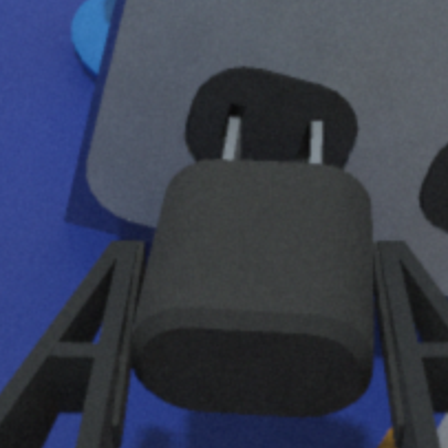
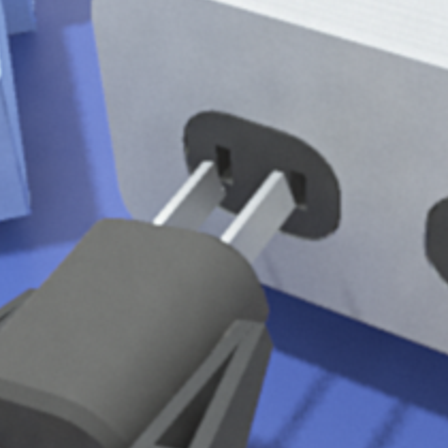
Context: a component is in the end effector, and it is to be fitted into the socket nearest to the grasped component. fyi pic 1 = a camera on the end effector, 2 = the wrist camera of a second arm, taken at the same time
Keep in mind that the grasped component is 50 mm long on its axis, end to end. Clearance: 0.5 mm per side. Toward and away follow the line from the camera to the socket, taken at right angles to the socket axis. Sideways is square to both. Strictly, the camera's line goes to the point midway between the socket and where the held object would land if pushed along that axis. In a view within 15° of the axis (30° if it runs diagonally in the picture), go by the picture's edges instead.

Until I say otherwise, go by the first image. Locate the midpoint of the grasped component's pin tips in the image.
[276, 134]
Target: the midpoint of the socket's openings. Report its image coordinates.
[270, 133]
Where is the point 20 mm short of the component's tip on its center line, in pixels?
[267, 215]
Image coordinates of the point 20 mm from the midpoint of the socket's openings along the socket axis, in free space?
[268, 208]
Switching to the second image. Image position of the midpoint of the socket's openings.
[260, 177]
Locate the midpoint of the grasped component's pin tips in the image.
[250, 181]
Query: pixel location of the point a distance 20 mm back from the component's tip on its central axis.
[175, 275]
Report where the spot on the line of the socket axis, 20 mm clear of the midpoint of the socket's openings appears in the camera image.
[191, 265]
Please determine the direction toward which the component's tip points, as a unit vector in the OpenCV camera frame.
[0.49, -0.62, 0.61]
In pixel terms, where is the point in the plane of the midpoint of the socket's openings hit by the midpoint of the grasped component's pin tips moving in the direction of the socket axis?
[261, 167]
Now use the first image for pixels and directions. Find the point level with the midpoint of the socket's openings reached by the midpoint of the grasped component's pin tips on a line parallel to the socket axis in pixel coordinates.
[276, 123]
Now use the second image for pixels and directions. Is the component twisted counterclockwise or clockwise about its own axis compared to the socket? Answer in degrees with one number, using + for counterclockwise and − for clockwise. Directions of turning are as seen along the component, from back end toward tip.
16
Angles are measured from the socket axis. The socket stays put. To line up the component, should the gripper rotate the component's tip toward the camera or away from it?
Rotate the tip 4° away from the camera.
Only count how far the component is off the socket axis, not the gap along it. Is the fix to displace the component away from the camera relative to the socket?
Yes
